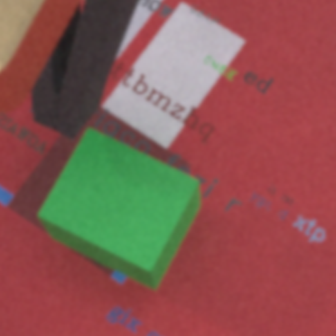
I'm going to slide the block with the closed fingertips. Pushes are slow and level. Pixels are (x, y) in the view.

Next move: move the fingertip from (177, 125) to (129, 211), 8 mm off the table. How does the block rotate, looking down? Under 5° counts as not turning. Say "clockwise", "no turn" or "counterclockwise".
no turn
